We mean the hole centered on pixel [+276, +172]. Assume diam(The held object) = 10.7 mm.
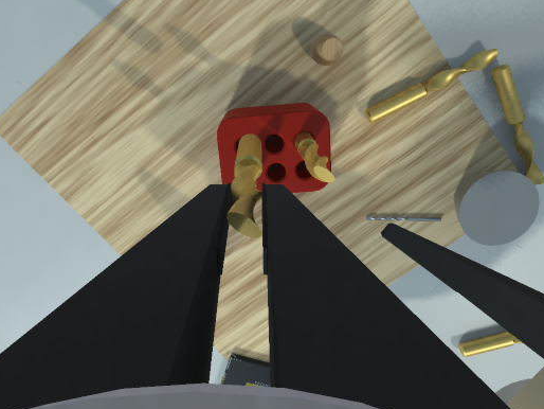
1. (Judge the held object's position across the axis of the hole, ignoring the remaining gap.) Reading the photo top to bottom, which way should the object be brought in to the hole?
Toward the bottom

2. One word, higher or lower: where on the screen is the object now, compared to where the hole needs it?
higher

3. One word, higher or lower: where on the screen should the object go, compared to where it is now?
lower

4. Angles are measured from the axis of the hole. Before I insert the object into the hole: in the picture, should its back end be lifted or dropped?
Lifted

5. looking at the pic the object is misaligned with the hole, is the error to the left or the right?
to the left
